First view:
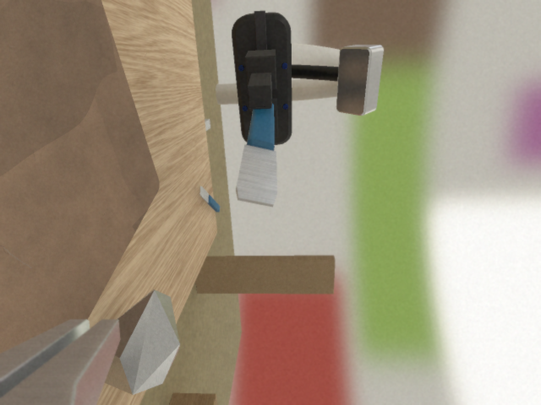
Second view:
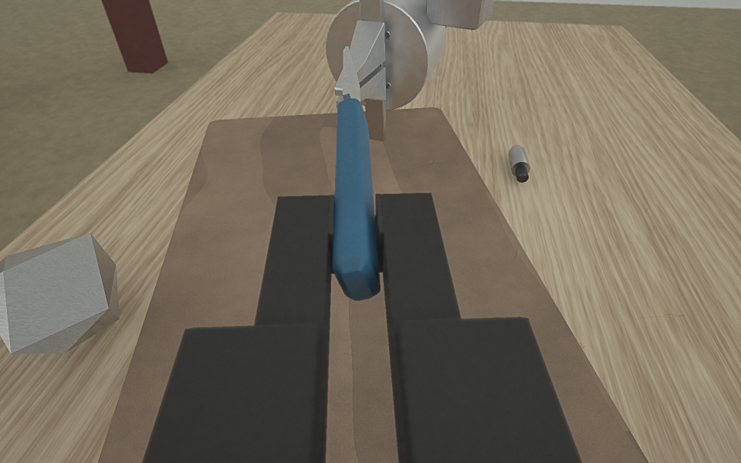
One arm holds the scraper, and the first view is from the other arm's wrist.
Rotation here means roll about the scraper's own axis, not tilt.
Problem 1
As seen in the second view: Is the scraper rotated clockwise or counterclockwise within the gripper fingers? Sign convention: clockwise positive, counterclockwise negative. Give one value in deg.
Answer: -16
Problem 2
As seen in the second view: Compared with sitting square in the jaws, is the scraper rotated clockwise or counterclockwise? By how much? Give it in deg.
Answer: Counterclockwise, 16 degrees
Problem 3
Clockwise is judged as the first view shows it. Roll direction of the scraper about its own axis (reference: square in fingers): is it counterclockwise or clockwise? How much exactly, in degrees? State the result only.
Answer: Clockwise, 16 degrees
